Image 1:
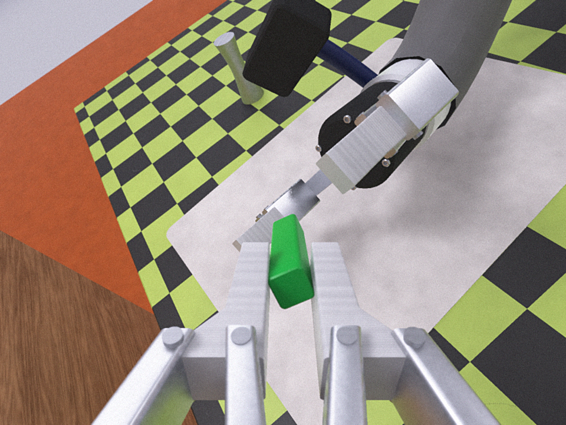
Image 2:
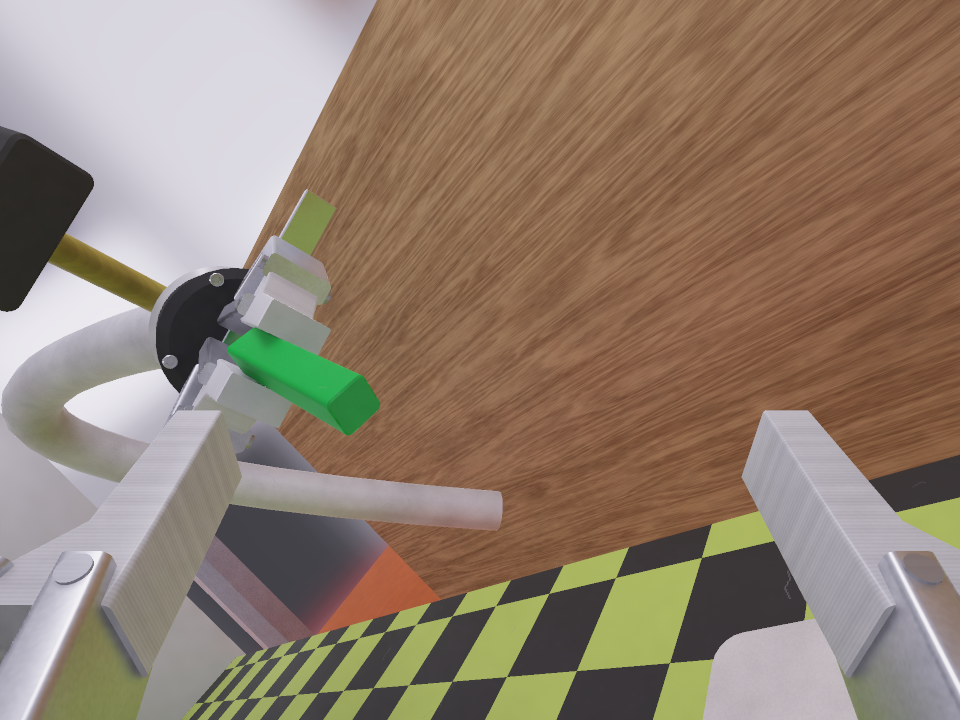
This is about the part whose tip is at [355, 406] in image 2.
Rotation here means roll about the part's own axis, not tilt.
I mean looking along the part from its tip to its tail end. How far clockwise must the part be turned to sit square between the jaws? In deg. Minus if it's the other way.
-25

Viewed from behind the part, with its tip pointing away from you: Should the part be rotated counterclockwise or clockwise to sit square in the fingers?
Clockwise
